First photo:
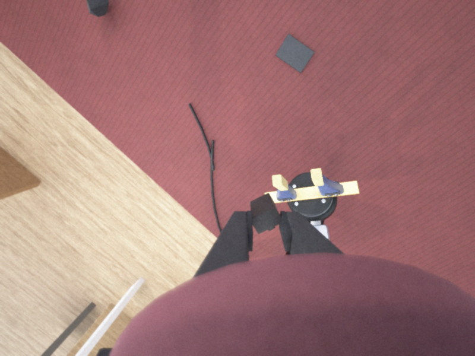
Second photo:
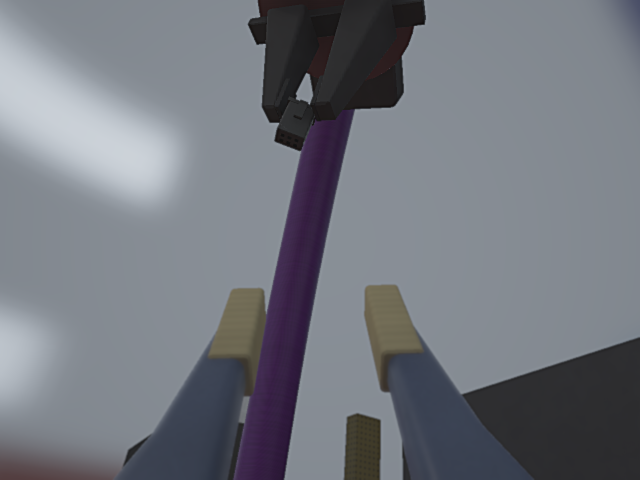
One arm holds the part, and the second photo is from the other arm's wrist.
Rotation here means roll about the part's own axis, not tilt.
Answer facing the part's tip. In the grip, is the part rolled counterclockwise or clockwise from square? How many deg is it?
clockwise, 30 degrees
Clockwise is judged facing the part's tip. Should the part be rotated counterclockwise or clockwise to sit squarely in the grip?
counterclockwise
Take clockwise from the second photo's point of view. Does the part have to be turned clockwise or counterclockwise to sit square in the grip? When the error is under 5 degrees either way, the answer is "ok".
counterclockwise
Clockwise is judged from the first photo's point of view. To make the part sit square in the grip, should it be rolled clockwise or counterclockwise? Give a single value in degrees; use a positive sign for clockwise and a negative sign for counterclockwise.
+30
